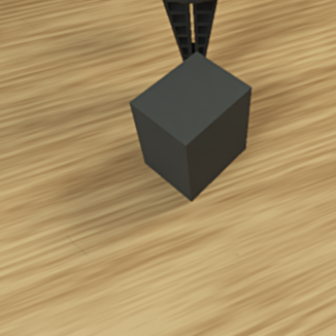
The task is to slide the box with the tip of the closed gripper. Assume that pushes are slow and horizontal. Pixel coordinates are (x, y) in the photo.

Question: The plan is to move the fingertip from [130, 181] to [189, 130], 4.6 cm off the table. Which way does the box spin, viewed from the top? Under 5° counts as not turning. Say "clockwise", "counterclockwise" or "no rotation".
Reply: no rotation
